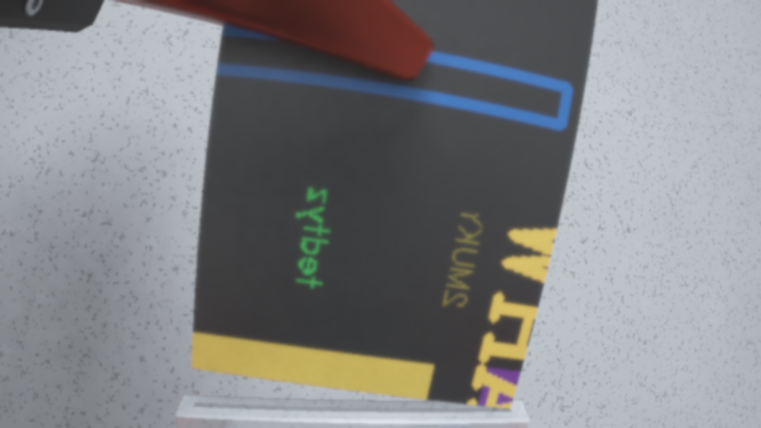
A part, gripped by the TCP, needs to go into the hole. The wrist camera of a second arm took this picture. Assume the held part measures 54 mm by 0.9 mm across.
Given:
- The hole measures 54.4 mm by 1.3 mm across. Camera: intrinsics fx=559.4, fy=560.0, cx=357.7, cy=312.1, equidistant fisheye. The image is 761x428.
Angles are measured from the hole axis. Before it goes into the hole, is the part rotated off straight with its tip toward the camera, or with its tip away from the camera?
It's rotated with its tip toward the camera.
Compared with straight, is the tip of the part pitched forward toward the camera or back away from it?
The tip is pitched forward toward the camera.
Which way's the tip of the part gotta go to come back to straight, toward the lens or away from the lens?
Away
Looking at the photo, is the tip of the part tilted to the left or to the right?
To the left.
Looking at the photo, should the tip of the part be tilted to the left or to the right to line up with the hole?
To the right.
